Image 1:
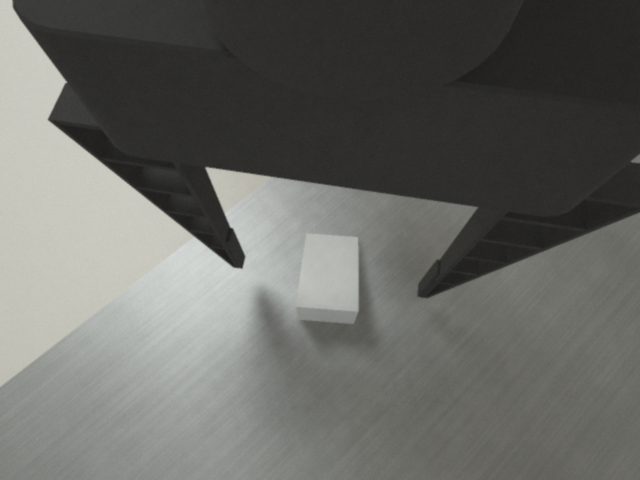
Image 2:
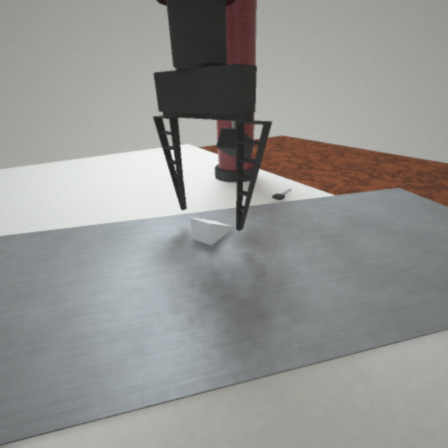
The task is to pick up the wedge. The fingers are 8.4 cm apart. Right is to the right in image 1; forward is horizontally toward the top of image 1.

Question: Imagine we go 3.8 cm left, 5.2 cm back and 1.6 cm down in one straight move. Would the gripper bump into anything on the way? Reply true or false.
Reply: false
